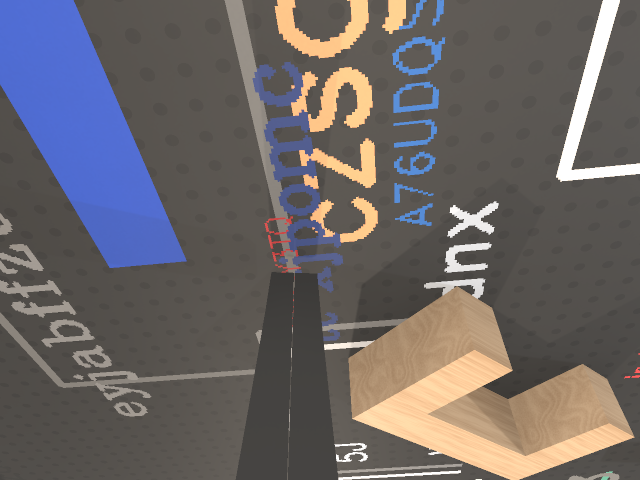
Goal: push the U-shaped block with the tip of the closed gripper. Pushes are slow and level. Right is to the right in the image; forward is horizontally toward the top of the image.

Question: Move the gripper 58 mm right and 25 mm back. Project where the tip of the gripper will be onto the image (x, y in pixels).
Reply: [470, 336]

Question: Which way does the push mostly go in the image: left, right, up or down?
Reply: right

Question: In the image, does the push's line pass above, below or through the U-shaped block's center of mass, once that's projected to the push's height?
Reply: Above it

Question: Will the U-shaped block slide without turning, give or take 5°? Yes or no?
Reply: No
